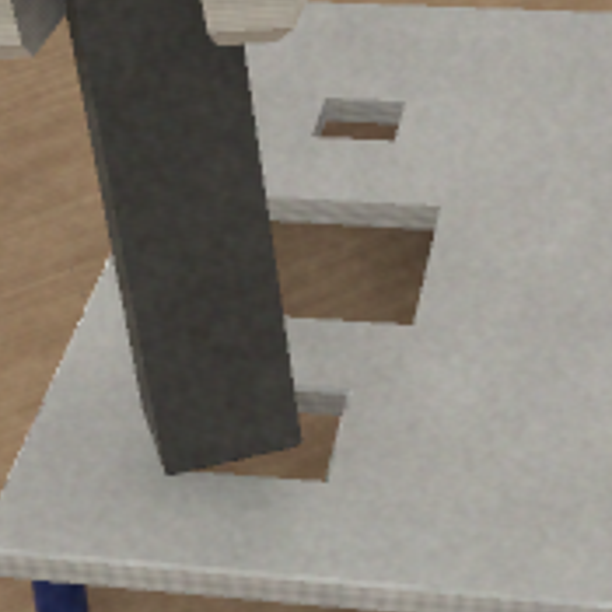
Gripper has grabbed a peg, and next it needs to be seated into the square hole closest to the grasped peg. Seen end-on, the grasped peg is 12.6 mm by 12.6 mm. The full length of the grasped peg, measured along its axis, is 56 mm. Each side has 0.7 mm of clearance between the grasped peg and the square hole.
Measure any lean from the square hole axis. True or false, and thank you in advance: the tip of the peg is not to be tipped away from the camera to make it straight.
False

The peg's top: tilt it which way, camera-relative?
Toward the camera.

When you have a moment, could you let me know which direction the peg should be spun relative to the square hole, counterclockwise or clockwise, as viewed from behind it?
Clockwise

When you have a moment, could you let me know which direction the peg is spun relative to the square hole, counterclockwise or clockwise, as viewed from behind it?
Counterclockwise

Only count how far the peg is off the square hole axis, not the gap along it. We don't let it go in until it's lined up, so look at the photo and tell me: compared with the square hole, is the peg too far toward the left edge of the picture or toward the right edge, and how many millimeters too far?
Toward the left edge, 3.9 mm

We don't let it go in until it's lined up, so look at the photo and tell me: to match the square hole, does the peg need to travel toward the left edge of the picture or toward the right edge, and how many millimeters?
Toward the right edge, 3.9 mm

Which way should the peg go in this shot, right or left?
It should go right.

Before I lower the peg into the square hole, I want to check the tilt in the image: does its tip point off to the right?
Yes

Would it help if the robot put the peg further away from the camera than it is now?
Yes
